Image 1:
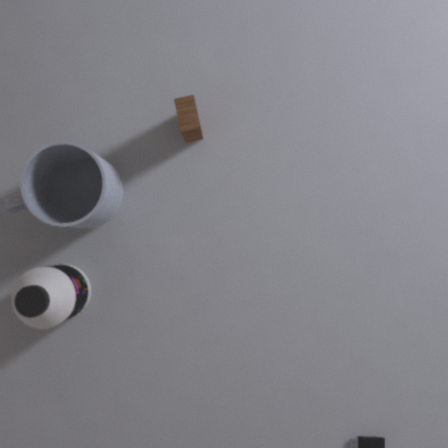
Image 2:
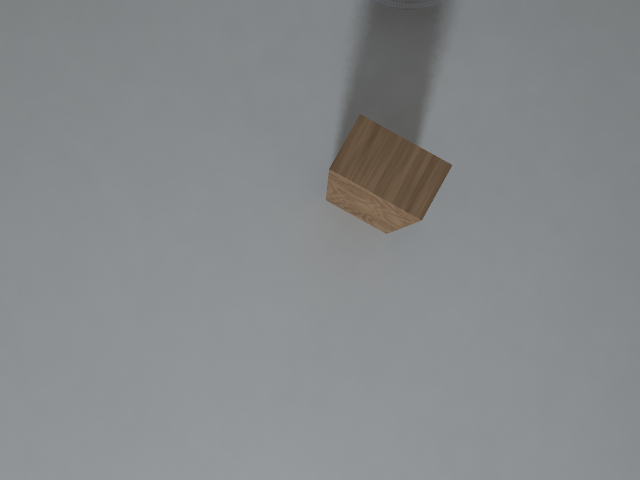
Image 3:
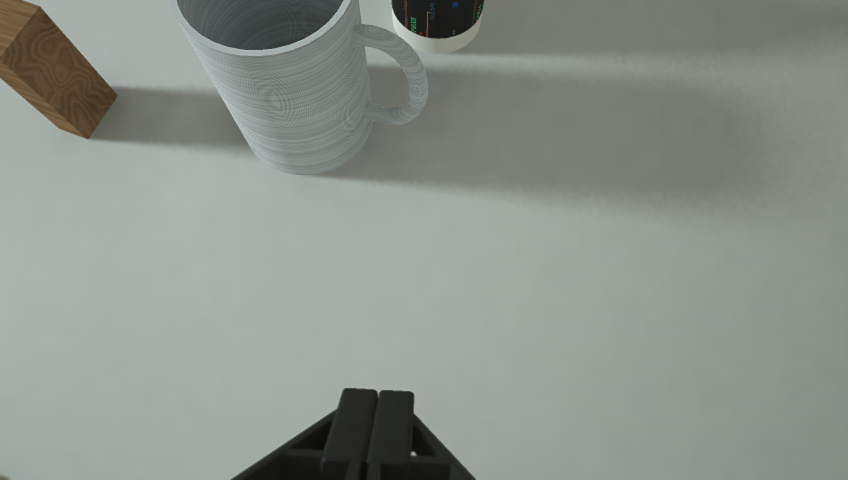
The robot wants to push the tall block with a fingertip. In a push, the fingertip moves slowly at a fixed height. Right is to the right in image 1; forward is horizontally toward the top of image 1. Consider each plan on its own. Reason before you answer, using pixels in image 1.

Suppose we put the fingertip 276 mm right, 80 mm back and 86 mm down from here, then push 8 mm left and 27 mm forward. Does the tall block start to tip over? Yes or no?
Center of mass: (189, 120)
Path: (193, 146) to (186, 120)
The push is 74 mm up, and the edge of the base is 17 mm past the center of mass.
Tipping takes table friction over about 0.2, and most tables have more.
Answer: Yes

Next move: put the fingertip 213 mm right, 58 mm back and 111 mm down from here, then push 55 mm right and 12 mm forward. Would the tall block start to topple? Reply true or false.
Center of mass: (189, 120)
Path: (135, 129) to (186, 118)
The push is 49 mm up, and the edge of the base is 11 mm past the center of mass.
Tipping takes table friction over about 0.2, and most tables have more.
Answer: true

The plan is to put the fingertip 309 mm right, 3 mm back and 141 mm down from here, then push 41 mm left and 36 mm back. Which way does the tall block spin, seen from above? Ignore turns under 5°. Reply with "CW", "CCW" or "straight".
Center of mass: (189, 120)
Path: (225, 83) to (188, 116)
Looking along the push, its line passes 7 mm right of the center of mass.
Pushing on the right turns it counterclockwise.
Answer: CCW
